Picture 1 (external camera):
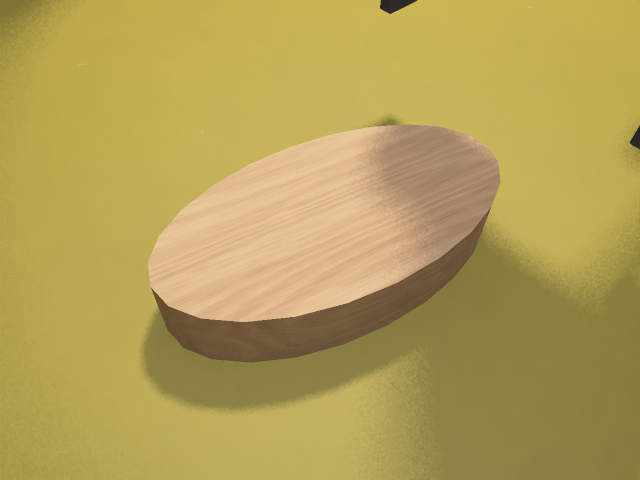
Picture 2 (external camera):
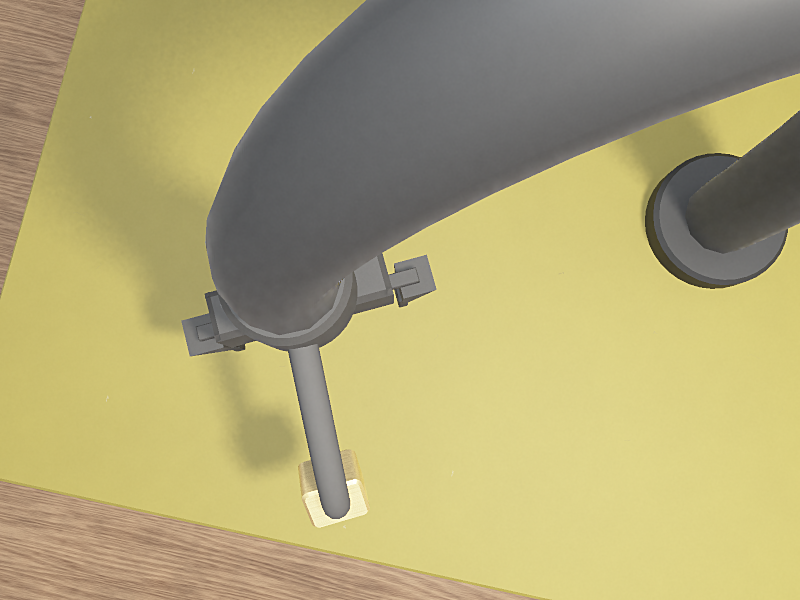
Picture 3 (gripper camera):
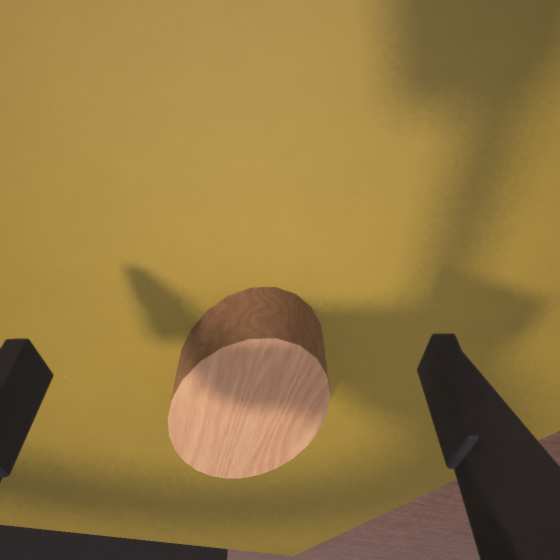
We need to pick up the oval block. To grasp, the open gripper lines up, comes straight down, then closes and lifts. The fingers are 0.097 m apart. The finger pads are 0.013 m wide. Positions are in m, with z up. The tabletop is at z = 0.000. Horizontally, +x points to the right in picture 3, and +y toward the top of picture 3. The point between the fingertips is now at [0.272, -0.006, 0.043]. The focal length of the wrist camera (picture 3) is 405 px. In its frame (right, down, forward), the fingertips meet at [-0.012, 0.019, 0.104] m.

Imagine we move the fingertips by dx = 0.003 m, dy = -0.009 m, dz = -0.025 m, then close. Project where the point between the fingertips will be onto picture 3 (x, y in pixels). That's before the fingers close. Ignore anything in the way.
[252, 305]

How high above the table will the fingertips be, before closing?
0.018 m

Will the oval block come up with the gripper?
No

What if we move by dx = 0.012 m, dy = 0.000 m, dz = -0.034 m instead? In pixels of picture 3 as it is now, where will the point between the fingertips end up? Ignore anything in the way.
[280, 264]

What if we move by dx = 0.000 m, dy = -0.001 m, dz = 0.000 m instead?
[235, 356]

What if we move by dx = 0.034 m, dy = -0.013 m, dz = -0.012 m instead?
[352, 346]

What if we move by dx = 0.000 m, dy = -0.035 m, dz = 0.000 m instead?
[243, 419]

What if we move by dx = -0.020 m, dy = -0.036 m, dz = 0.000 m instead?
[179, 422]

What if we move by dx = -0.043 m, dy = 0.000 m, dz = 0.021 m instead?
[30, 436]
